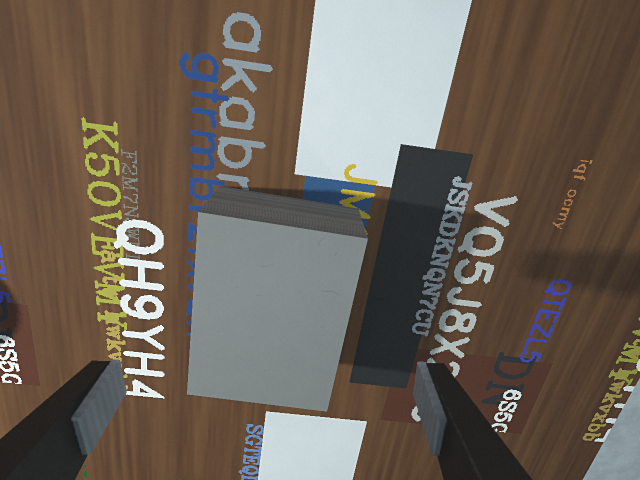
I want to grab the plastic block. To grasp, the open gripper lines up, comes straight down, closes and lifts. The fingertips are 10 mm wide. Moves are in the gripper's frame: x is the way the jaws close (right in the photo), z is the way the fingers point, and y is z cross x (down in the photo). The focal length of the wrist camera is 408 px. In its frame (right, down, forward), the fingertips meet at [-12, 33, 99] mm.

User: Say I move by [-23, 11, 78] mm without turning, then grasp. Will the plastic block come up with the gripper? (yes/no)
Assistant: no

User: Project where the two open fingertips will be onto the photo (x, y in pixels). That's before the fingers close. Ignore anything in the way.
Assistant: [153, 268] and [317, 270]

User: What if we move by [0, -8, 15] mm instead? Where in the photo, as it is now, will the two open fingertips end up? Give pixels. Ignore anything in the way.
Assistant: [143, 310] and [405, 312]

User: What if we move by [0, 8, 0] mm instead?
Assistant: [129, 401] and [411, 402]

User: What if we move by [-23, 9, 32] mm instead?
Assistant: [100, 327] and [319, 328]

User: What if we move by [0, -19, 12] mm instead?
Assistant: [132, 282] and [412, 285]
